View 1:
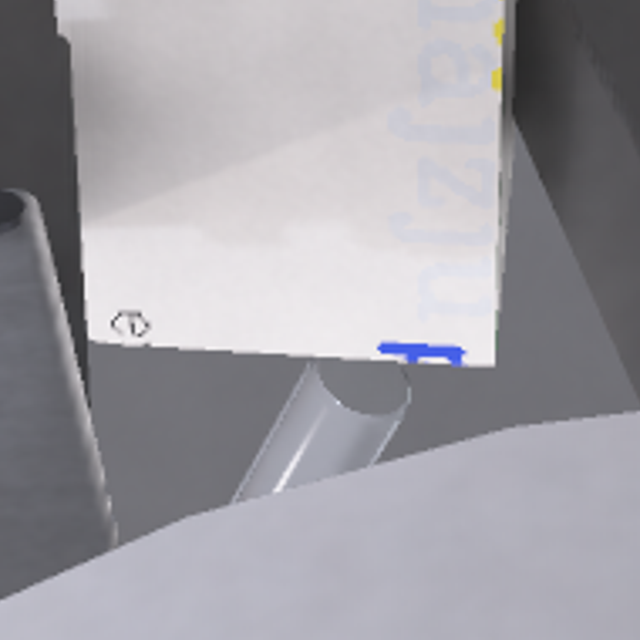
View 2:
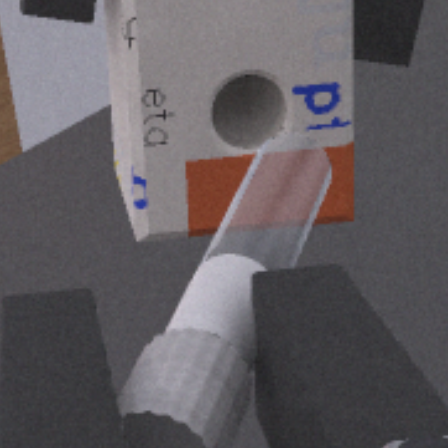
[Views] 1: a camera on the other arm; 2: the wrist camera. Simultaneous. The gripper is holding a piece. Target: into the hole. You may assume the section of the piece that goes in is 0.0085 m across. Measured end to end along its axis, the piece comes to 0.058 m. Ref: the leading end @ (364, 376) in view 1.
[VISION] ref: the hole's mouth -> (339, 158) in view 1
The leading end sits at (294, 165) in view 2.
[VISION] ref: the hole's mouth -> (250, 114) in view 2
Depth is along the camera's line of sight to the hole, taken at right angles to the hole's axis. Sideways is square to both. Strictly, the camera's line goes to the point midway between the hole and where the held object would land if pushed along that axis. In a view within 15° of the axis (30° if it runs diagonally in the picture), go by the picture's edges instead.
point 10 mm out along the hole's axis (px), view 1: (342, 264)
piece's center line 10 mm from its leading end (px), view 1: (320, 449)
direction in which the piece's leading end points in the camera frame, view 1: [0.26, -0.64, -0.72]
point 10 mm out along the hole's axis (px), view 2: (263, 138)
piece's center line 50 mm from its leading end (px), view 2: (177, 415)
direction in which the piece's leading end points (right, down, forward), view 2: [0.32, -0.54, 0.78]
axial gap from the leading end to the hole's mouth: 20.9 mm
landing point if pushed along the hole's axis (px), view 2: (263, 112)
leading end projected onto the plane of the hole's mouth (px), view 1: (360, 159)

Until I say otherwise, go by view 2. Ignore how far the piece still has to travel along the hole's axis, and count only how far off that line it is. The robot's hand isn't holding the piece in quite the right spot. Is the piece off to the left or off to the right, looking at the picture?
It's off to the right.

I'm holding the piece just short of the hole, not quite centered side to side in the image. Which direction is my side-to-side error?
Rightward.

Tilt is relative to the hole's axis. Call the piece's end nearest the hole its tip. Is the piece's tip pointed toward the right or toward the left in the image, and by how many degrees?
Toward the right, 23°

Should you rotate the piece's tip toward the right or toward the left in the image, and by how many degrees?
Toward the left, 23°

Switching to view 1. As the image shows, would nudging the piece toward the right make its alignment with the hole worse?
Yes
